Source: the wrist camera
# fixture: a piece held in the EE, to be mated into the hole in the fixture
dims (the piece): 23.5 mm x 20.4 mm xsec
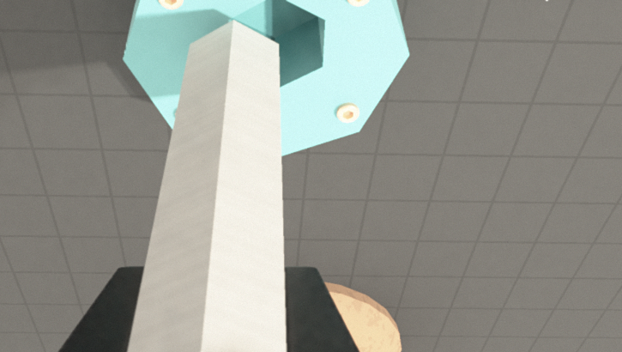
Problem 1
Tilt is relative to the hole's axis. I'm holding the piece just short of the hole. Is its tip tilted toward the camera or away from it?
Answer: Away from the camera.
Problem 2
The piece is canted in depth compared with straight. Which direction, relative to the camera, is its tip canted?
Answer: Away from the camera
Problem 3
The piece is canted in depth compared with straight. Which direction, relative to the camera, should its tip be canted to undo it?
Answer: Toward the camera
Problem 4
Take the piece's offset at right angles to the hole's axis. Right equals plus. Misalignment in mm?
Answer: -9.7 mm
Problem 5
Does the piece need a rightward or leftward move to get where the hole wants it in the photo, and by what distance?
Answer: Rightward, 9.7 mm
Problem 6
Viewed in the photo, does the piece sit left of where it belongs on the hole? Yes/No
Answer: Yes
